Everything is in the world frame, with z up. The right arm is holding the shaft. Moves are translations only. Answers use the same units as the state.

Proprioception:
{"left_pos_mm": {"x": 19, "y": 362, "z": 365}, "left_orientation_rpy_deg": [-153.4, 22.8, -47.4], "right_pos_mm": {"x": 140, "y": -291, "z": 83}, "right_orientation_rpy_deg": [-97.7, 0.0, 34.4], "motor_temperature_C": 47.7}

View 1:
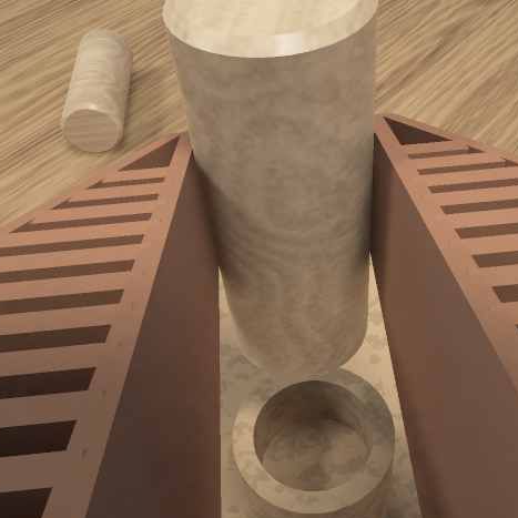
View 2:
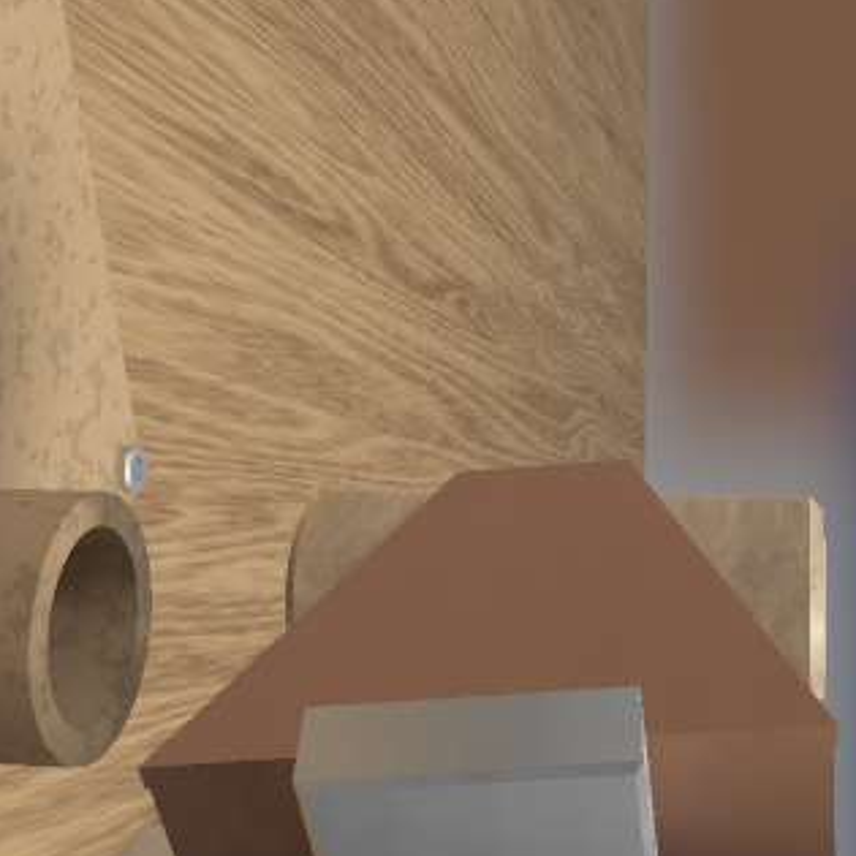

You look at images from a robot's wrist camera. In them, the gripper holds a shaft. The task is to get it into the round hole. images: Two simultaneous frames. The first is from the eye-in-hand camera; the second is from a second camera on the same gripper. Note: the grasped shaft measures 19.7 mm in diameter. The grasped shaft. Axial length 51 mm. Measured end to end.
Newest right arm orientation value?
[-97.7, 0.0, 34.4]

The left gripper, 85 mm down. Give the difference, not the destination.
{"x": 0, "y": 0, "z": -85}

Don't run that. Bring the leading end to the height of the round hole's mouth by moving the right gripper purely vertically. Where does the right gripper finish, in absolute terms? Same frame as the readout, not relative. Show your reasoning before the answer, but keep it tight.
Now at {"x": 140, "y": -291, "z": 83}
Move by {"x": 0, "y": 0, "z": -21}
x: 140 + 0 = 140
y: -291 + 0 = -291
z: 83 - 21 = 62
Answer: {"x": 140, "y": -291, "z": 62}
